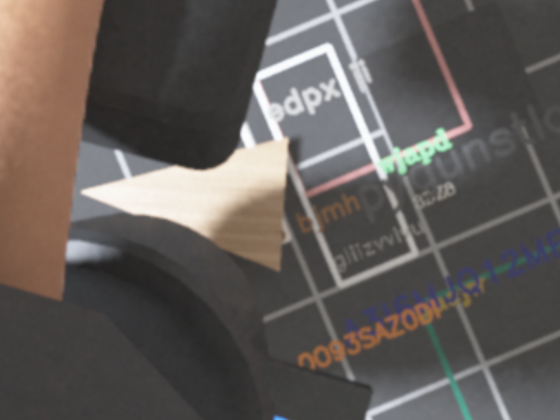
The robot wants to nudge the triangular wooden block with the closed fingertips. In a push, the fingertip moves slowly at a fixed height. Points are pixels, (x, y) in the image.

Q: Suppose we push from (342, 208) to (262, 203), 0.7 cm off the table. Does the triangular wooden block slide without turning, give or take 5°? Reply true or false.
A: true
